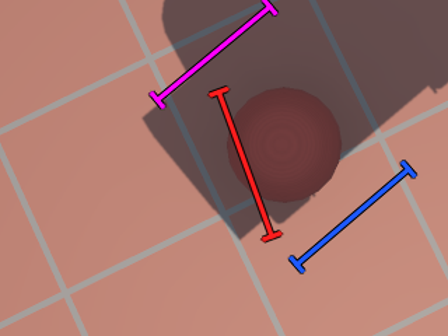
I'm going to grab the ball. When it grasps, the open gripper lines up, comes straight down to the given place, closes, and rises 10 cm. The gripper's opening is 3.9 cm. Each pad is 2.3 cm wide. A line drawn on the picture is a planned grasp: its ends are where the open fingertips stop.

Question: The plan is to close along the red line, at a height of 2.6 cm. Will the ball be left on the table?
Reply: Yes.
